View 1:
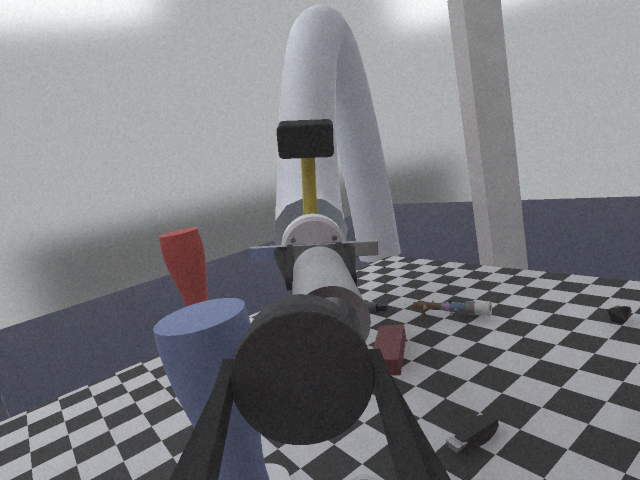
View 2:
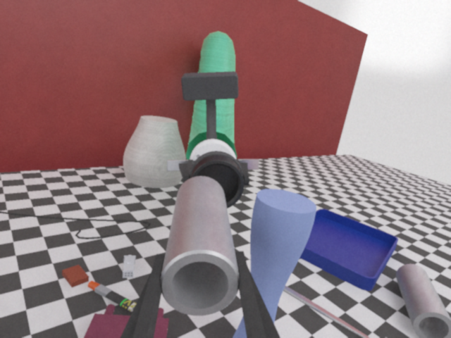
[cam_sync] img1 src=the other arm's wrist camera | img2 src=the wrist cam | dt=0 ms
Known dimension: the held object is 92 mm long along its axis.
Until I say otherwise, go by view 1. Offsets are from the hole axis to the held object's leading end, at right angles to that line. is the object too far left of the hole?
no
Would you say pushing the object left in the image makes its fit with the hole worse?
No
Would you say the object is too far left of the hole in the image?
No
